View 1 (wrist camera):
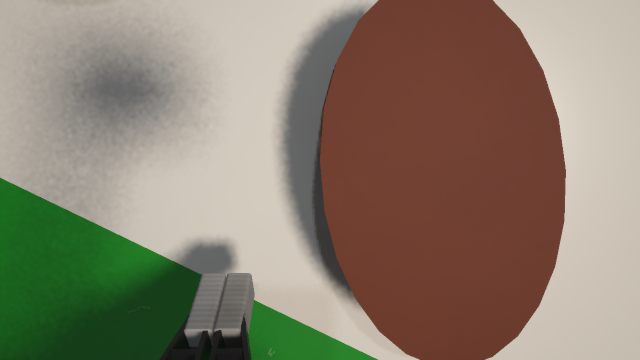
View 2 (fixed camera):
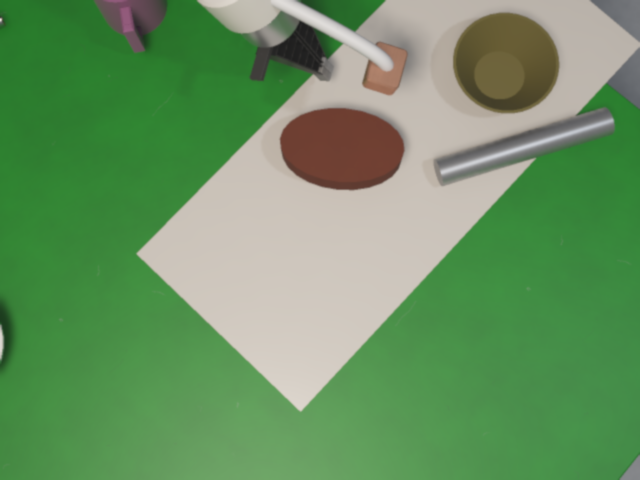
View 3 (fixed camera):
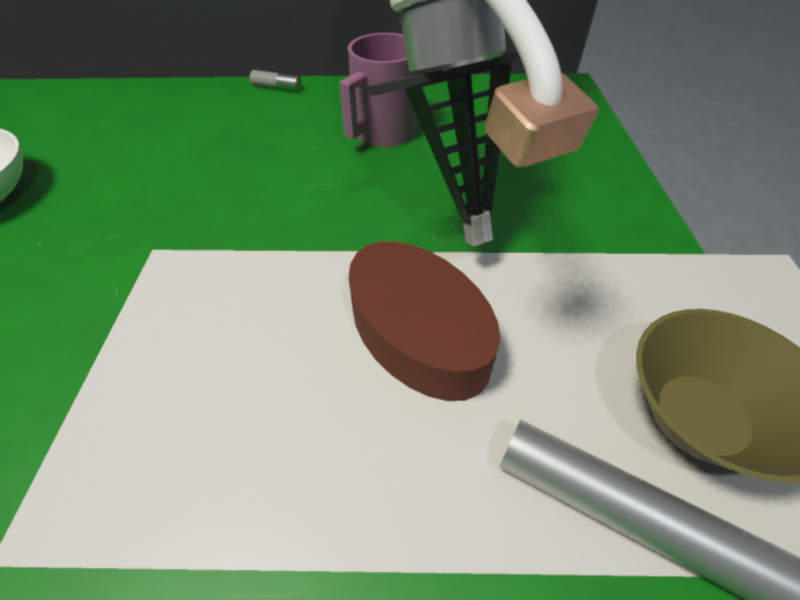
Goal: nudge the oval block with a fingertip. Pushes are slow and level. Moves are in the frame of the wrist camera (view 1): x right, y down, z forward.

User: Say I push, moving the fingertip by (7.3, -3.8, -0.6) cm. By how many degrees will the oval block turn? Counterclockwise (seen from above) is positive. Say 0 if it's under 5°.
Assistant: 0
